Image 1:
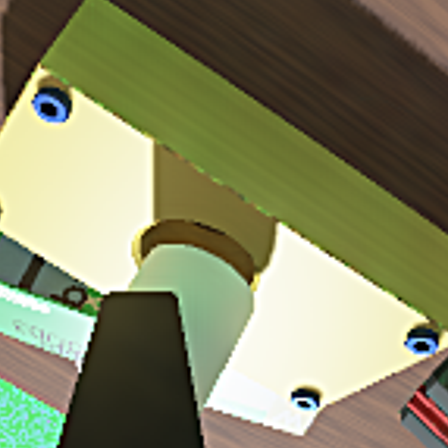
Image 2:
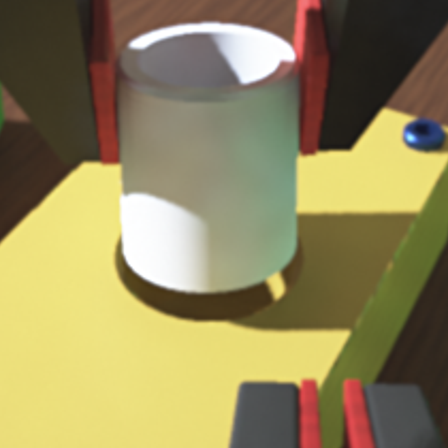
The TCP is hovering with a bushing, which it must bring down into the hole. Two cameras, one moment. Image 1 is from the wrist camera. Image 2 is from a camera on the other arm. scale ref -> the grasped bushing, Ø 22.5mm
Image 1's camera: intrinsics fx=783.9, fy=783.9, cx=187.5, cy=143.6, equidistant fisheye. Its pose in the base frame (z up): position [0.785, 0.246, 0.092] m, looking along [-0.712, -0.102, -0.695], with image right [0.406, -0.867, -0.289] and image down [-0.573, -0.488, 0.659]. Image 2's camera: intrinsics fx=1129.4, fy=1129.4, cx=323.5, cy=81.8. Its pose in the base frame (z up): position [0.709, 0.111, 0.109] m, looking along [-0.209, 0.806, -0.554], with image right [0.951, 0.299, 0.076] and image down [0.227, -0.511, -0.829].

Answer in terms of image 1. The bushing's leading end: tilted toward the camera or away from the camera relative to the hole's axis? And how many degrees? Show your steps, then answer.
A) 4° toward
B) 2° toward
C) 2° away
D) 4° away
If it were straight, the bushing would be seen about 55° from end-on
It's seen about 59° from end-on
Its back end leans 59 - 55 = 4° away from the camera, so its leading end points toward the camera
So: A

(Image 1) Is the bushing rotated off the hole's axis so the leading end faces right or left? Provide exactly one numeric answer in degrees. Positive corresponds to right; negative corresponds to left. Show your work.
Leading end at (200,285)
10 mm back along its center line: (176,326)
If it were straight, that would be at (184,328)
The difference has a component of 8.3 px left
At about 5.57 px/mm, that's 8.3 / 5.57 = 1.5 mm
Its back end leans asin(1.5 / 10) = 9° that way, so its leading end points right
So: 9

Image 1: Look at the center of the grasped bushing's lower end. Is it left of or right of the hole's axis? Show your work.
Leading end at (200,285), hole at (194,265)
Gap along the axis ≈ 4.2 mm
Pushed straight in, it lands at (206,268)
Its miss has a component of 12.1 px right
Scale that way ≈ 5.25 px/mm
Offset = 12.1 / 5.25 = 2.3 mm
So: right

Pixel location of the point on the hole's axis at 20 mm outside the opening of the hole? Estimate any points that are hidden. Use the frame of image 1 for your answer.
(162,351)

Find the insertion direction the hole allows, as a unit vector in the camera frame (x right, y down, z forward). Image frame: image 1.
[0.29, -0.66, 0.69]

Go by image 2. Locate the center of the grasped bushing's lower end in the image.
(211,241)

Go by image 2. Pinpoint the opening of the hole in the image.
(209,253)

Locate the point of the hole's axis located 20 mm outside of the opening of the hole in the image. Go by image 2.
(212,135)

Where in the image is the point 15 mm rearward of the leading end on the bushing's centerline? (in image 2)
(209,141)

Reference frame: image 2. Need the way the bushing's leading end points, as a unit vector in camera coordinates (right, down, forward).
[-0.03, 0.91, 0.42]

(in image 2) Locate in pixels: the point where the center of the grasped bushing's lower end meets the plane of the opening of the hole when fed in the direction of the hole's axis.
(210,265)

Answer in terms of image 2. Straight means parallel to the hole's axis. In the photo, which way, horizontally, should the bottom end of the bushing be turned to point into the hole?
Left
